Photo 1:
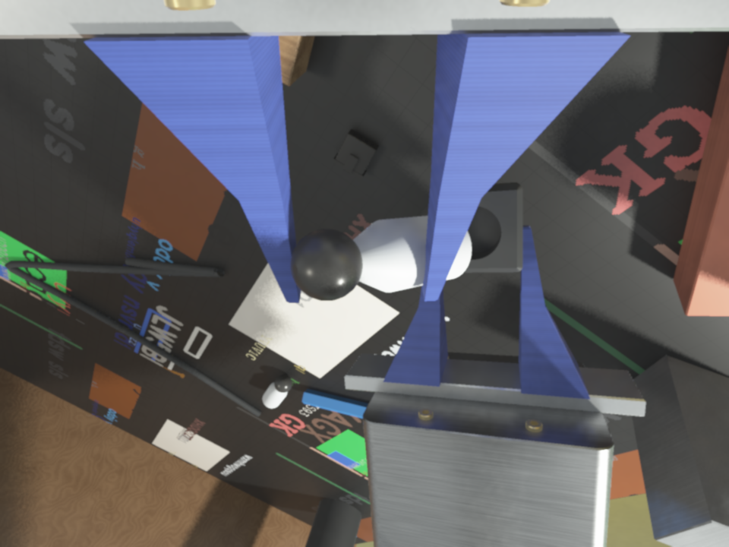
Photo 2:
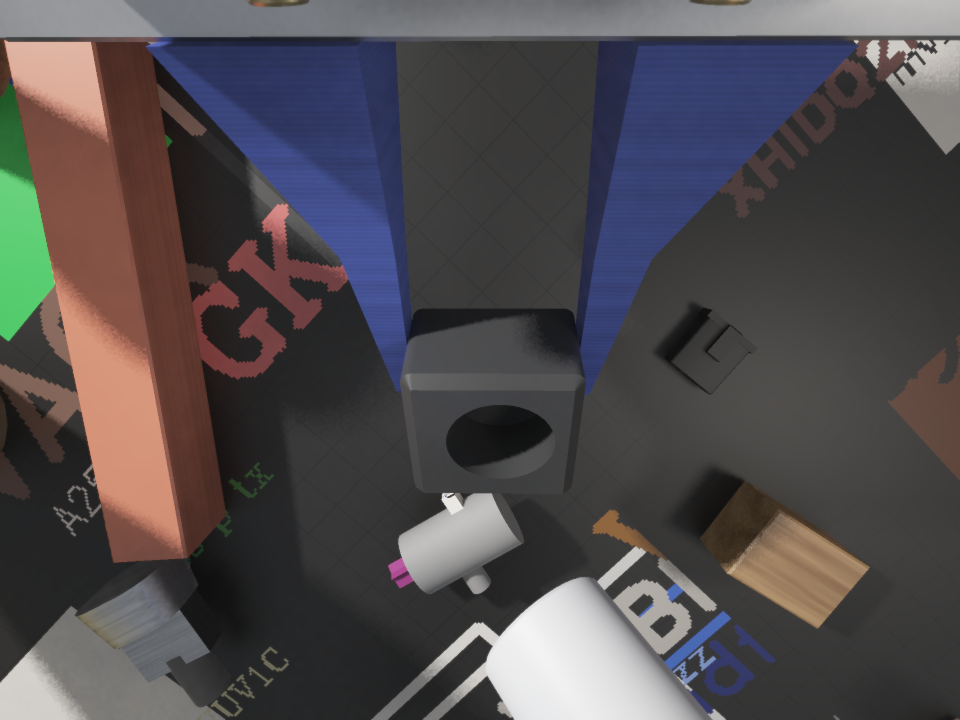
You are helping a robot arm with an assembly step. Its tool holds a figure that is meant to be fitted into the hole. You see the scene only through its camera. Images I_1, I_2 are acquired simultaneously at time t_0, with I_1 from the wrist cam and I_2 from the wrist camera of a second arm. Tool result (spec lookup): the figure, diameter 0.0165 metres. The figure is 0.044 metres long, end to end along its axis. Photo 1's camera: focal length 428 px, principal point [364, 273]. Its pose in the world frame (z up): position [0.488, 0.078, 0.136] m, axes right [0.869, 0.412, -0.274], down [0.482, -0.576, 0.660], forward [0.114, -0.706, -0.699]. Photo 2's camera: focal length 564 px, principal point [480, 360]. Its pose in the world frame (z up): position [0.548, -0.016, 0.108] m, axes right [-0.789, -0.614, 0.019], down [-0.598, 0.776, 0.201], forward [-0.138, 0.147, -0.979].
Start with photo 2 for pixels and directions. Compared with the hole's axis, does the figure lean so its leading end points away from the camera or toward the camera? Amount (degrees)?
toward, 6 degrees
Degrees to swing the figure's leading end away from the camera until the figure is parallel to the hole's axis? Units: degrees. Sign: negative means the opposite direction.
6
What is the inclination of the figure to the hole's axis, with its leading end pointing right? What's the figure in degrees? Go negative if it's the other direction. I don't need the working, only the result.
-34
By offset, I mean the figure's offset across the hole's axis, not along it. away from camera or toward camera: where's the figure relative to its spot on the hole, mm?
away from camera, 0.9 mm
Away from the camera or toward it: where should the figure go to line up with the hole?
Toward it
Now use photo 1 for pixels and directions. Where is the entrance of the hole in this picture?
[472, 233]
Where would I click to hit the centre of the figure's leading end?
[446, 246]
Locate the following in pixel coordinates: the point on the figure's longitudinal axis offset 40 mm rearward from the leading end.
[311, 267]
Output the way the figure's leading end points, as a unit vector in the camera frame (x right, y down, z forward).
[0.79, -0.14, 0.59]
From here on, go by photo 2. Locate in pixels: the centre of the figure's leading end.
[541, 623]
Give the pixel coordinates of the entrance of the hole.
[500, 444]
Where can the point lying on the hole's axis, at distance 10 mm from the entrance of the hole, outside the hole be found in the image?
[500, 497]
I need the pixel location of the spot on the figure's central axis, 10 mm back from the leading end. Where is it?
[598, 703]
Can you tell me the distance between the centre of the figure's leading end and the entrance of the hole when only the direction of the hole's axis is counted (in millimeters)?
27.5 mm
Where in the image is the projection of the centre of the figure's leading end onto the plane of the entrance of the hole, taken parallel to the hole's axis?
[530, 447]
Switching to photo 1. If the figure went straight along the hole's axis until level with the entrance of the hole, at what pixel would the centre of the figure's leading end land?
[457, 231]
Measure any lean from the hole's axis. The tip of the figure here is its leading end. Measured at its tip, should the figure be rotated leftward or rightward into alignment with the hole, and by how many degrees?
Leftward, 35°
